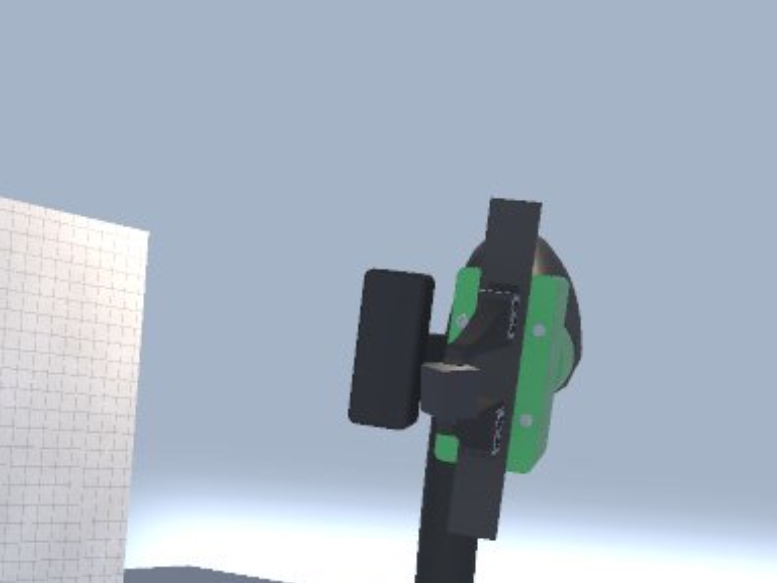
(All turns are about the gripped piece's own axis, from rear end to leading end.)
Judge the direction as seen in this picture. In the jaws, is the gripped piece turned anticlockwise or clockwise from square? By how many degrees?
8 degrees anticlockwise
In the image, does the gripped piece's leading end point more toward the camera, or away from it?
toward
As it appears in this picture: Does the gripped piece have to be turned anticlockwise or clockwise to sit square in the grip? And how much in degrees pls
8 degrees clockwise
